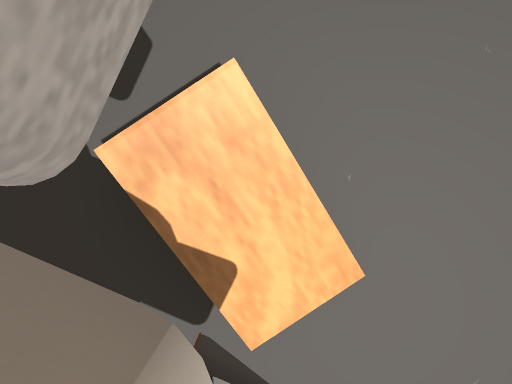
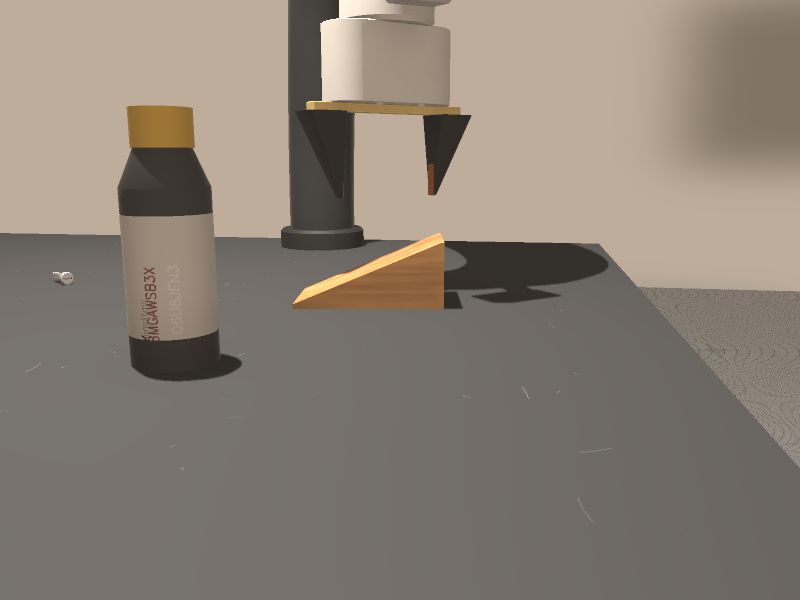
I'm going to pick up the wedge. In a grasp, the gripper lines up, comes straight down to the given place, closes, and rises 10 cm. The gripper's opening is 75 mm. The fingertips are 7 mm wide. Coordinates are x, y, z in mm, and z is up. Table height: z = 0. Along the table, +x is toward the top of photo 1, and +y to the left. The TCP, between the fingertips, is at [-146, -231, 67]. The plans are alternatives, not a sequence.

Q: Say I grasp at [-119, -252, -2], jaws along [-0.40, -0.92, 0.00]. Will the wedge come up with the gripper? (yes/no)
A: no

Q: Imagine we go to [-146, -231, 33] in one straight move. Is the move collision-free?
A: Yes.

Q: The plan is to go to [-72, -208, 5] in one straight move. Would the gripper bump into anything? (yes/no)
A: yes
